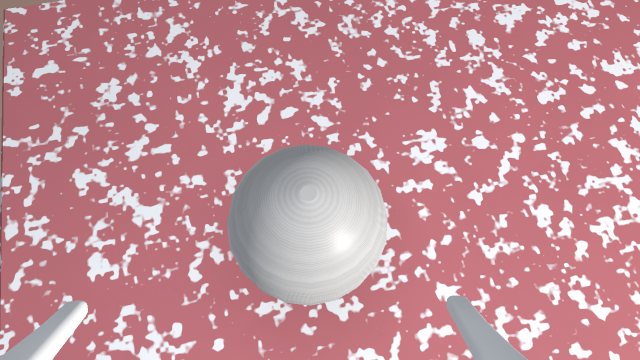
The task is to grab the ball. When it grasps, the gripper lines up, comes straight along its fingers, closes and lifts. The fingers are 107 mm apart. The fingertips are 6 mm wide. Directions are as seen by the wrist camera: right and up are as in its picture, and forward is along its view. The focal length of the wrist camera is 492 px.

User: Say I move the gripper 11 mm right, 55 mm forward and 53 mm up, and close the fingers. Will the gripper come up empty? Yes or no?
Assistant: Yes

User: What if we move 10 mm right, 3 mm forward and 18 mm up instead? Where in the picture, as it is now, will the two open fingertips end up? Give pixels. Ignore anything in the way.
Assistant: [127, 245] and [477, 241]

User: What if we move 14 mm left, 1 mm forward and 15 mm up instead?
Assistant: [41, 257] and [399, 253]

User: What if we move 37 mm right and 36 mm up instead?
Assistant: [213, 186] and [569, 185]

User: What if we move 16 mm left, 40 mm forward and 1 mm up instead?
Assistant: [94, 276] and [377, 273]
